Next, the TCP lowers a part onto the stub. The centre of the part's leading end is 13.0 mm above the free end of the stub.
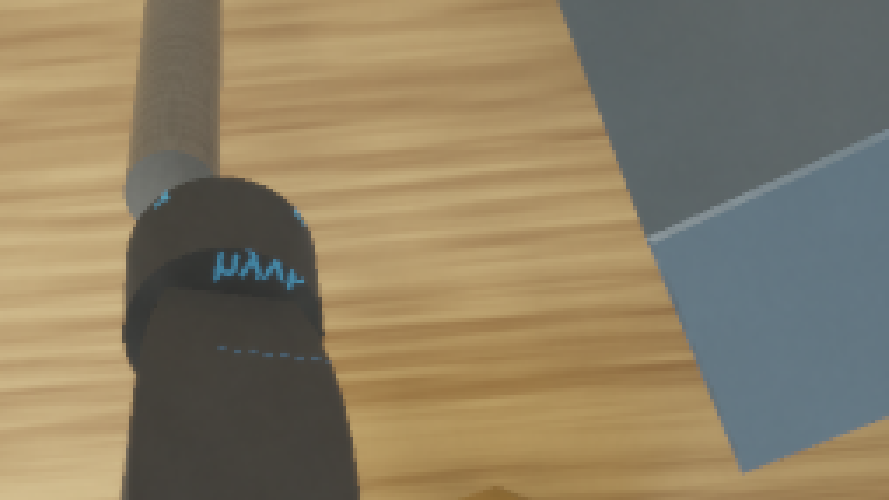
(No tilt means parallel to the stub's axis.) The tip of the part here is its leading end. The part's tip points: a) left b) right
a
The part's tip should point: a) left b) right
b
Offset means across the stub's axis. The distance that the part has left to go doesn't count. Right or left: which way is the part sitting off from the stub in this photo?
right
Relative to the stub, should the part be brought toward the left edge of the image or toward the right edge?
It should be brought toward the left edge.
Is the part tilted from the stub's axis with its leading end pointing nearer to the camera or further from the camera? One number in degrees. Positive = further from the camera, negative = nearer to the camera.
-1
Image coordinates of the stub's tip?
(172, 195)
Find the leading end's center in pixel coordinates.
(221, 261)
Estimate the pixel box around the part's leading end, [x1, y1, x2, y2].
[126, 174, 315, 341]
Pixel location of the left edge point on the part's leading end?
(126, 258)
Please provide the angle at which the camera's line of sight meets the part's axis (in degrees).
31
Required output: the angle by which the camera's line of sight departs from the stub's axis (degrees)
28
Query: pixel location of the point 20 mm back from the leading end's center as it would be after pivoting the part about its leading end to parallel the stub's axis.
(219, 383)
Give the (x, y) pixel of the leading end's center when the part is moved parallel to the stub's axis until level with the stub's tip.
(222, 195)
